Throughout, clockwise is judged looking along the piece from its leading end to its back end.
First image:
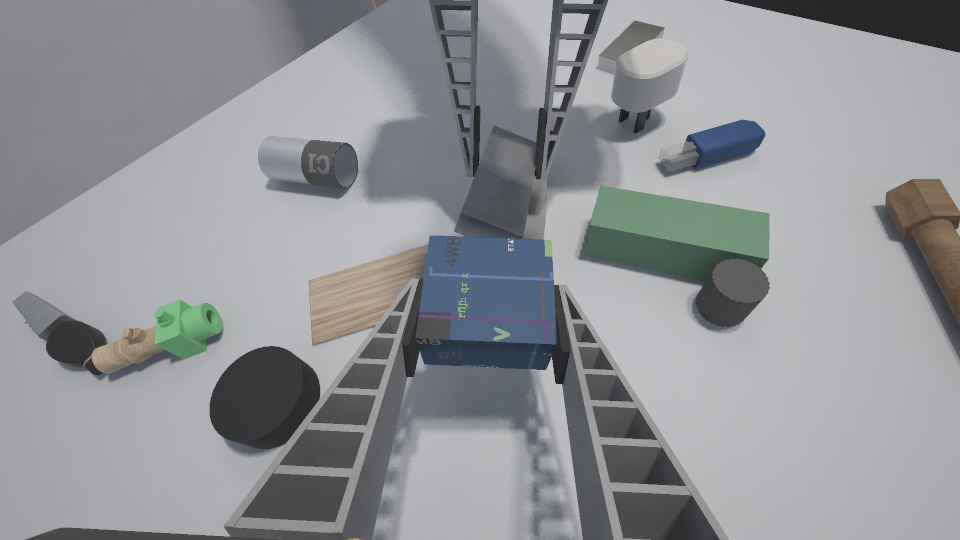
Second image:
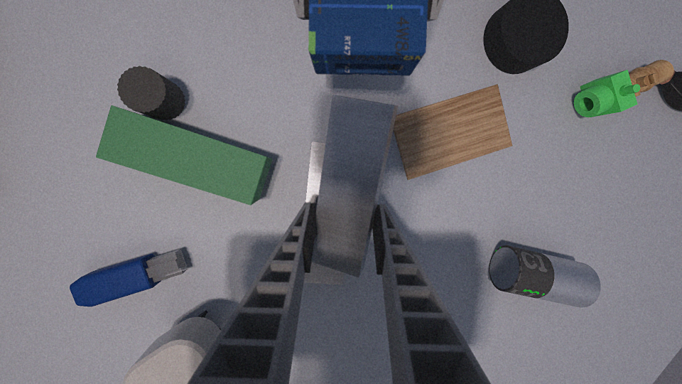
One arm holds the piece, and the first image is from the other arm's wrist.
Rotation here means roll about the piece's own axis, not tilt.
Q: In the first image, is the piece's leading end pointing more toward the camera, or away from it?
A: Toward
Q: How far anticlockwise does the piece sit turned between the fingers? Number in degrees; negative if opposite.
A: -18
